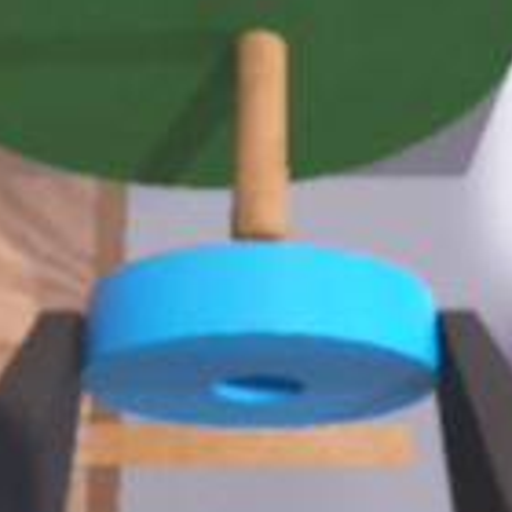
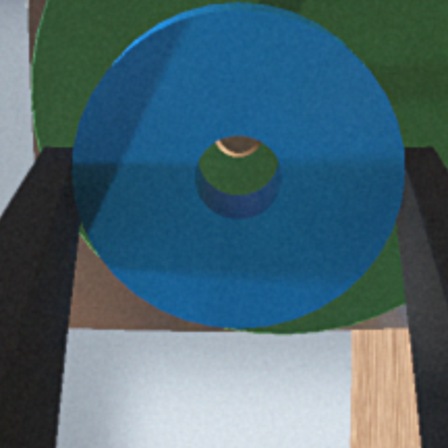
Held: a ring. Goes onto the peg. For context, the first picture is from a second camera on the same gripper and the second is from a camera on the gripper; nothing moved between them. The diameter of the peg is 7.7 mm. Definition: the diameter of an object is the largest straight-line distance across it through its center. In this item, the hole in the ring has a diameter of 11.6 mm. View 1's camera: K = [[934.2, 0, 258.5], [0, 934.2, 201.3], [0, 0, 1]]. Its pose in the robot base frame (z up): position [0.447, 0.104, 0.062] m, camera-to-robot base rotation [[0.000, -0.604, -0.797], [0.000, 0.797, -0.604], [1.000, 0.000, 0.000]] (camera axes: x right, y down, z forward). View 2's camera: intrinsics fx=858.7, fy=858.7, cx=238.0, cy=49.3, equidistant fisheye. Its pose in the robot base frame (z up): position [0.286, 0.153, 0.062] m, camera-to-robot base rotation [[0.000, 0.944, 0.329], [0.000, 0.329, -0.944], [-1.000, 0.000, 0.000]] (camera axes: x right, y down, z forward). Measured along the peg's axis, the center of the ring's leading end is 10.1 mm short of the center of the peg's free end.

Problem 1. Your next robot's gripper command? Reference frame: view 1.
It's lined up and straight, so slide it straight on.

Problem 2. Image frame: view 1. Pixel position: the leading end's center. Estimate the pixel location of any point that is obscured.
(259, 310)

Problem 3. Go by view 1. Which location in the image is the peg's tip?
(259, 242)

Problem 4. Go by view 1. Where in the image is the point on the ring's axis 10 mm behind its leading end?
(258, 385)

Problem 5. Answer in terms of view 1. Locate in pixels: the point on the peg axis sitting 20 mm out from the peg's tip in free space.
(258, 386)

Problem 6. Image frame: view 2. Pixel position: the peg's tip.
(238, 134)

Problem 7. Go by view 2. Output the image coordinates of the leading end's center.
(238, 157)

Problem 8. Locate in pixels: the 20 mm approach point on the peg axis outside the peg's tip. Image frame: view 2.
(238, 170)

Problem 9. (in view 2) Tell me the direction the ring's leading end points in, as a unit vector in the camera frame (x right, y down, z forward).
[0.00, -0.15, 0.99]

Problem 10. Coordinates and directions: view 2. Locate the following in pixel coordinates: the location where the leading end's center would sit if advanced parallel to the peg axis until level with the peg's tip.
(238, 139)

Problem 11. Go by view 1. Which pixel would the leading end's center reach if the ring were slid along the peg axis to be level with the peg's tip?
(259, 239)

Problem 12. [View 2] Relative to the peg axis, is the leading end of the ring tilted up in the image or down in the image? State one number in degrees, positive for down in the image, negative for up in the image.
0
